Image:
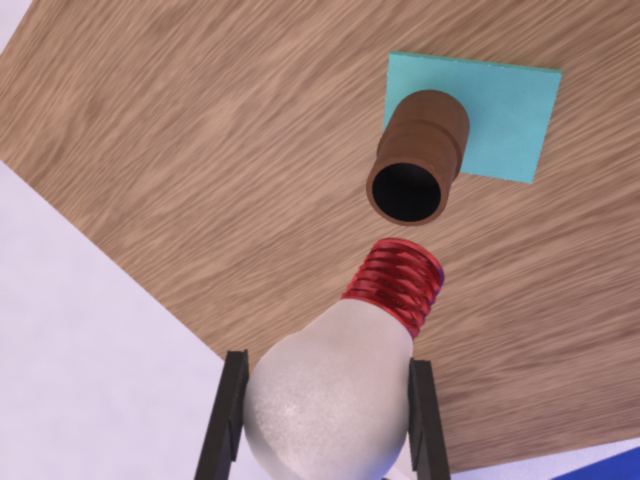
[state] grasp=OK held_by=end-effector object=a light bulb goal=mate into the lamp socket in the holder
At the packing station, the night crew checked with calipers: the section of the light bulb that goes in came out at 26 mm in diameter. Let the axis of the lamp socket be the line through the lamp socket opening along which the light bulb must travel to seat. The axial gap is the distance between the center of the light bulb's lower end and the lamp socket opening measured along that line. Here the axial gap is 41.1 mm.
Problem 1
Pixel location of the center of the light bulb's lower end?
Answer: (408, 263)
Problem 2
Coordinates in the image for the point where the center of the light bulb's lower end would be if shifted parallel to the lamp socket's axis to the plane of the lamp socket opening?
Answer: (429, 194)
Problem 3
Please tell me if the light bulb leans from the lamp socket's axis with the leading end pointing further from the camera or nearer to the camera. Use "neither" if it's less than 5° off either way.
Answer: nearer
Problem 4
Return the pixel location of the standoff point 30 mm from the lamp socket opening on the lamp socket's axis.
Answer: (389, 240)
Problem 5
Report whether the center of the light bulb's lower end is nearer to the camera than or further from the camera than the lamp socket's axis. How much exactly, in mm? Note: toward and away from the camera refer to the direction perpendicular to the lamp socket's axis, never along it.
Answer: 2.4 mm nearer
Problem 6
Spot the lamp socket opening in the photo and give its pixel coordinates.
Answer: (405, 193)
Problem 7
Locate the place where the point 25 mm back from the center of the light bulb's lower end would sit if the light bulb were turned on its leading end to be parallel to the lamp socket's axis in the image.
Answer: (392, 317)
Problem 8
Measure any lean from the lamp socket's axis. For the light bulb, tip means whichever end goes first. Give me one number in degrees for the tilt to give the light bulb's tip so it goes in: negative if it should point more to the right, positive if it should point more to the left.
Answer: +10°
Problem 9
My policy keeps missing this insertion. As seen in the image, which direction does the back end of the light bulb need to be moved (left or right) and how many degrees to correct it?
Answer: Right, 10 degrees
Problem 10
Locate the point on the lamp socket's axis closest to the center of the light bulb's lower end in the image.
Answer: (381, 260)
